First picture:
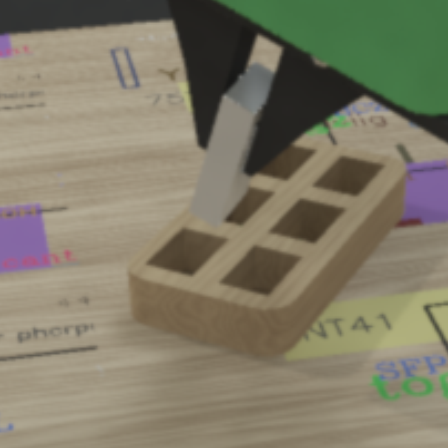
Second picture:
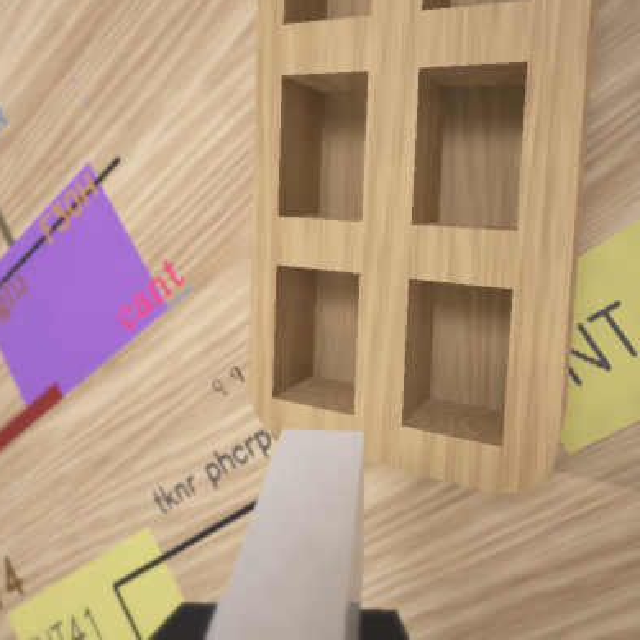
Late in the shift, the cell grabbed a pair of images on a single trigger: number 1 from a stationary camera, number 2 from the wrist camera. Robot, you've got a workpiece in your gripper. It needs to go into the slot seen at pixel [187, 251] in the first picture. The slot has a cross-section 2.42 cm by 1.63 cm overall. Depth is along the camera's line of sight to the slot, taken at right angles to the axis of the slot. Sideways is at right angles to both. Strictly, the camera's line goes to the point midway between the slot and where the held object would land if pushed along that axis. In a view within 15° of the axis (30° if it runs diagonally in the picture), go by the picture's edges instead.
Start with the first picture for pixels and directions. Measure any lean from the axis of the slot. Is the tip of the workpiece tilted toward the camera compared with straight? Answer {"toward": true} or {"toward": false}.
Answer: {"toward": false}
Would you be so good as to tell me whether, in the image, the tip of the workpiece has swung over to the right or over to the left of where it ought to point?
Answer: It has swung 13° over to the left.
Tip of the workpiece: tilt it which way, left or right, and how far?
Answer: 13° to the right
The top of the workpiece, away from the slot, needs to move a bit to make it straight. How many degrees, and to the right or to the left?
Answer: 13° to the left
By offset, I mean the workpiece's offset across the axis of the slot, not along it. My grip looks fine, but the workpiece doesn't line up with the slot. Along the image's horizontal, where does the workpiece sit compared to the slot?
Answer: To the right of it.
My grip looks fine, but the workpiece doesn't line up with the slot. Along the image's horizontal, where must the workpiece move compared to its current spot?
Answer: To the left of it.
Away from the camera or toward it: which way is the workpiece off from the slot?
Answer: toward
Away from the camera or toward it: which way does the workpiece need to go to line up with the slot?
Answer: away
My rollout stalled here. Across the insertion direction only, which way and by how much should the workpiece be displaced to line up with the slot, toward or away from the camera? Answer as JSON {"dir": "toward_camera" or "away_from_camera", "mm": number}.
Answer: {"dir": "away_from_camera", "mm": 18}
